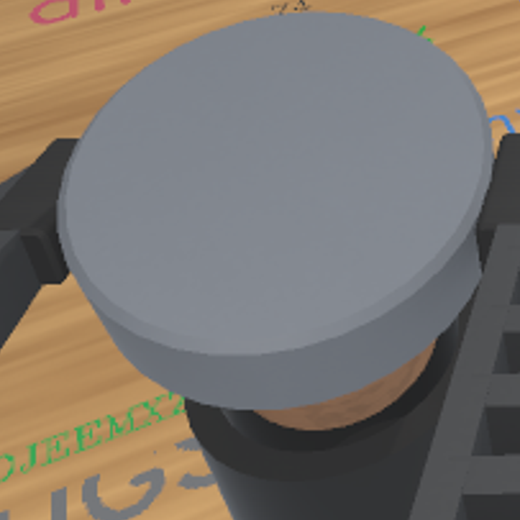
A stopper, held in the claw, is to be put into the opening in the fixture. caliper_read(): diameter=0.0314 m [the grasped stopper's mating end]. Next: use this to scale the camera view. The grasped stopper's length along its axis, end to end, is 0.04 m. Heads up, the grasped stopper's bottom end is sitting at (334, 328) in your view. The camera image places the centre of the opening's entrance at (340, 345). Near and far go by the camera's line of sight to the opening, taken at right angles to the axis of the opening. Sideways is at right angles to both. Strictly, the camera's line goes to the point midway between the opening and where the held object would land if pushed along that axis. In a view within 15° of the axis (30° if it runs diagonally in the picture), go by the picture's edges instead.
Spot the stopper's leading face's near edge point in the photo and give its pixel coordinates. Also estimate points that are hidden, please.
(363, 419)
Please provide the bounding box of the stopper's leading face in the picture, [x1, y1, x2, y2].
[226, 239, 438, 429]
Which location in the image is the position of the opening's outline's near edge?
(369, 437)
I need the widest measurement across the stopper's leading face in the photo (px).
222 px
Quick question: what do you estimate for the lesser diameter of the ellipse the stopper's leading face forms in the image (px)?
179 px
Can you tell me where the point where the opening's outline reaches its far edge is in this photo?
(315, 267)
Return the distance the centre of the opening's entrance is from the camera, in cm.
16.2 cm
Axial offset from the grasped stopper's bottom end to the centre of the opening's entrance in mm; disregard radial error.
3.5 mm
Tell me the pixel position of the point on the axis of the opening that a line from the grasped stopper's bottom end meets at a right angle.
(335, 328)
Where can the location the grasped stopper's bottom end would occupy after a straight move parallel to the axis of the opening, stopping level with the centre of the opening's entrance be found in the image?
(340, 345)
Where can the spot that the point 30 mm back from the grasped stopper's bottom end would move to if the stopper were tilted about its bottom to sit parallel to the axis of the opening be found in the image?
(282, 162)
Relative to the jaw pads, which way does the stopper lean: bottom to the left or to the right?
Left
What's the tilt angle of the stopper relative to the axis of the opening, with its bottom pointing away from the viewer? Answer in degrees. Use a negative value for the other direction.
+14
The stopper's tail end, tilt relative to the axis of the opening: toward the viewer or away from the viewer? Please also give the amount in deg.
Toward, 14 degrees
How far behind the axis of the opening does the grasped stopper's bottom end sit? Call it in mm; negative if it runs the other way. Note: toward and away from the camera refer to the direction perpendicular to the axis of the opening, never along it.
+0.1
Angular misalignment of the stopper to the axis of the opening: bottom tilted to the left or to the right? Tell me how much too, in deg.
Left, 1 degree
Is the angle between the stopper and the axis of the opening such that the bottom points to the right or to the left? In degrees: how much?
Left, 1 degree
